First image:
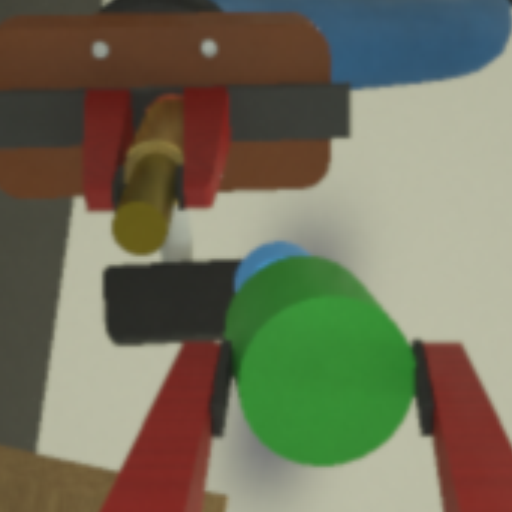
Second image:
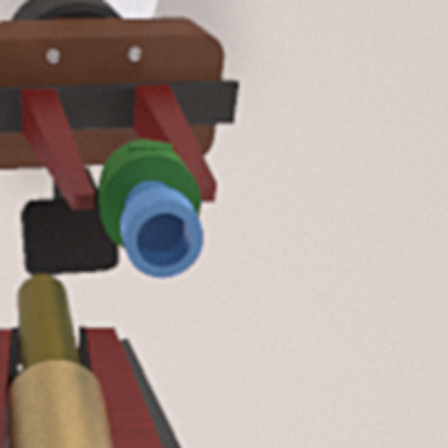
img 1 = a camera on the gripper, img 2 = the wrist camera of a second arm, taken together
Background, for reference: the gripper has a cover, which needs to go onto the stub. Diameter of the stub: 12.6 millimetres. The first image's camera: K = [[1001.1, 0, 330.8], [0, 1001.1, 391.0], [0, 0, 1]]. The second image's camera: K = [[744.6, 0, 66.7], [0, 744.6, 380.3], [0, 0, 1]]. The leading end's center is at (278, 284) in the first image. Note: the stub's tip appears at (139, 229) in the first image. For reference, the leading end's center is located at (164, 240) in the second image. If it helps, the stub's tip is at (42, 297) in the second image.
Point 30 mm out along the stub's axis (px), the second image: (36, 250)

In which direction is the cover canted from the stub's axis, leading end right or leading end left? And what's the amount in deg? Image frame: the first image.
Left, 4 degrees
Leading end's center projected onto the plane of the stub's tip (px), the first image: (277, 277)
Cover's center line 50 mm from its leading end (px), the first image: (311, 349)
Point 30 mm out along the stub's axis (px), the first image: (124, 276)
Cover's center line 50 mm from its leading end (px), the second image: (147, 198)

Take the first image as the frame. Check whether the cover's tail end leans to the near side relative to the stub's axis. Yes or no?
Yes

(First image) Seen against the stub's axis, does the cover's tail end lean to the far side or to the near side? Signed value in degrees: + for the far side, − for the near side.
-8
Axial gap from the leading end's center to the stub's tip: 4 mm
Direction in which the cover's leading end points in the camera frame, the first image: [-0.17, -0.33, 0.93]

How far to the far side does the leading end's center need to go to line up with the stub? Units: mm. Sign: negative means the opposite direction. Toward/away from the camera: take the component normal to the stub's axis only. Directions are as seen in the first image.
-7

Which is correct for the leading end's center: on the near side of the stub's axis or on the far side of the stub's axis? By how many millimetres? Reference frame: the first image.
Far side, 7 mm
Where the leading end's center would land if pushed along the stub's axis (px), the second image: (167, 247)
